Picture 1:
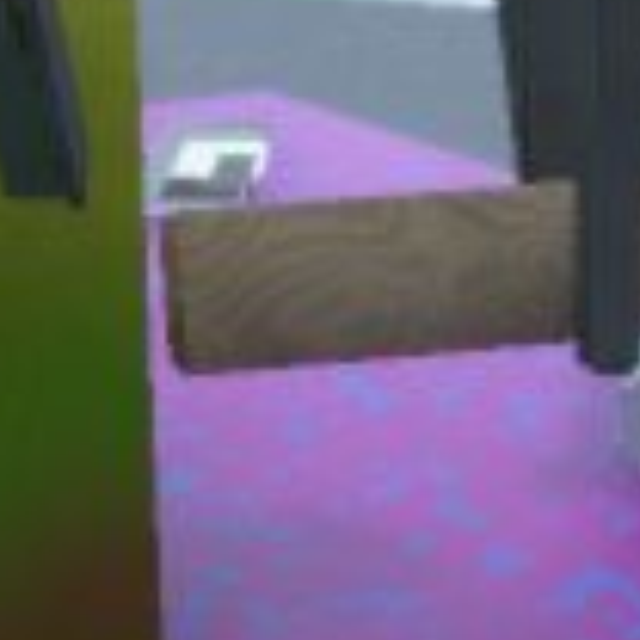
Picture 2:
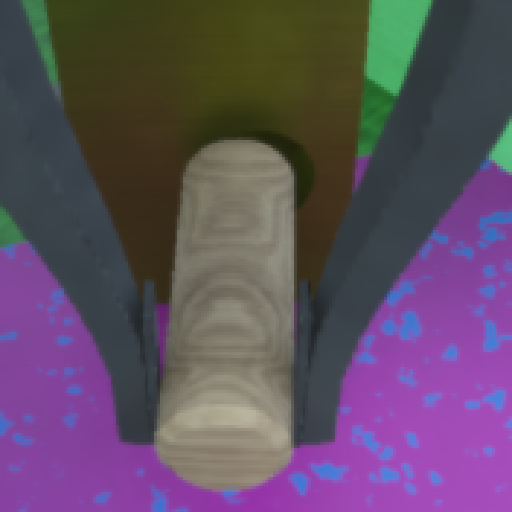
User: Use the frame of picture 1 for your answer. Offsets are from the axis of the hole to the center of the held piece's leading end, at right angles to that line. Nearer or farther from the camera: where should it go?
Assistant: farther

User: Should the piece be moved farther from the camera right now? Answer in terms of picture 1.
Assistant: Yes

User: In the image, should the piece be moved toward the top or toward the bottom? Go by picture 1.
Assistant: Bottom

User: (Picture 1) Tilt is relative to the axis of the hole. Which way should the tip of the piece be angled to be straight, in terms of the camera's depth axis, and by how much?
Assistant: Toward the camera, 3°
